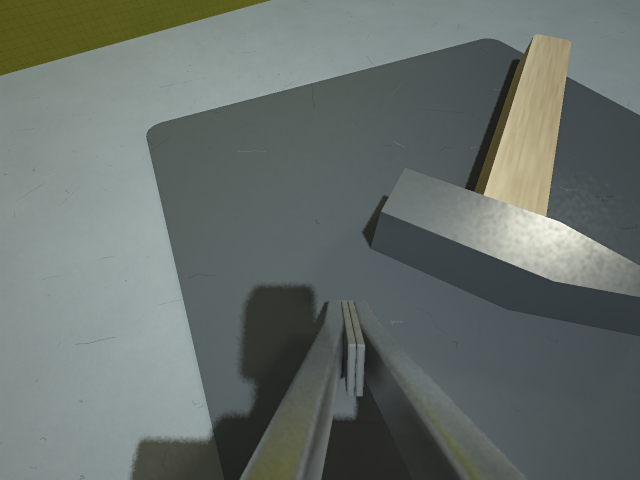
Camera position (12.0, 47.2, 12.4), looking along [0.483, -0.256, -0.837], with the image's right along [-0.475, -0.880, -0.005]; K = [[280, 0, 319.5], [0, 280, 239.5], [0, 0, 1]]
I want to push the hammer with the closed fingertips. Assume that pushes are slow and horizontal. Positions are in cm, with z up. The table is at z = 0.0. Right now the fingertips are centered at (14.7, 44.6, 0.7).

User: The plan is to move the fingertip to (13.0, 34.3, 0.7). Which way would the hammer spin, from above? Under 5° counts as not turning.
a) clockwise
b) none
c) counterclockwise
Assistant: c
